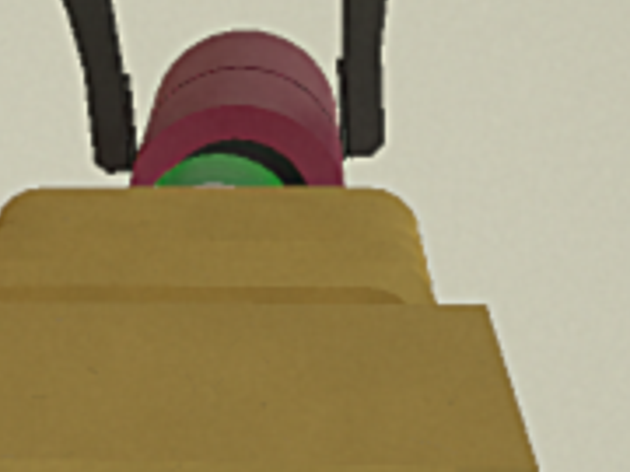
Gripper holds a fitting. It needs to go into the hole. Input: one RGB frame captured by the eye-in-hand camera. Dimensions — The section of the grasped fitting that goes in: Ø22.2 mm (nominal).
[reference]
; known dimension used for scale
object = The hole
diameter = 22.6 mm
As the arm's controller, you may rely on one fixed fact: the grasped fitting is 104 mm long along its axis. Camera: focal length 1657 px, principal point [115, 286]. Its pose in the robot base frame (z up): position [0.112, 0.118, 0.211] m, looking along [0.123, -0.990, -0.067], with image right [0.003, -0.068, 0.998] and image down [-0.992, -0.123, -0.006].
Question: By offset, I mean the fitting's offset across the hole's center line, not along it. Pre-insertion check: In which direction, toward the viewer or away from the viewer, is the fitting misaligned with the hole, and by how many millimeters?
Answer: Toward the viewer, 6.5 mm

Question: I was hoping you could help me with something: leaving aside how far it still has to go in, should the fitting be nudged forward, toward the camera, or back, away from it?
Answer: back

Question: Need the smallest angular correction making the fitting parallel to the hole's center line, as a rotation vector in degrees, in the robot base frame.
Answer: [0, 0, 0]

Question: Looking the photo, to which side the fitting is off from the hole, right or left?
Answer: Left

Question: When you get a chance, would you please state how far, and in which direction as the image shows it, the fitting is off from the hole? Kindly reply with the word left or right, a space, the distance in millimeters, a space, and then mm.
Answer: left 2.2 mm

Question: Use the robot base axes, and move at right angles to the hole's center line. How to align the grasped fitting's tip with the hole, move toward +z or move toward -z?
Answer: +z

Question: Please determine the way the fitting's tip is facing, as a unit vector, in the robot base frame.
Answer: [0.46, -0.89, 0.03]

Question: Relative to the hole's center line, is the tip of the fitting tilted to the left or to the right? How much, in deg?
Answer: 0°

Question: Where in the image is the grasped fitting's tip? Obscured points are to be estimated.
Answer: [219, 229]

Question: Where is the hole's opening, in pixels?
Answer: [235, 213]

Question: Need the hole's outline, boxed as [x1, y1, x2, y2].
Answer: [164, 143, 308, 280]

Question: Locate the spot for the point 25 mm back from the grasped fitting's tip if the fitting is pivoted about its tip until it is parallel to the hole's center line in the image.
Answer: [211, 292]

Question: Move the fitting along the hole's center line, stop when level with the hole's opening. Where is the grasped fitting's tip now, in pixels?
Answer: [225, 172]

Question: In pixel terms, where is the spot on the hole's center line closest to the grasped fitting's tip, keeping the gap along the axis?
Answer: [230, 274]

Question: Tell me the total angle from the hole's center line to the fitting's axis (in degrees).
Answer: 0
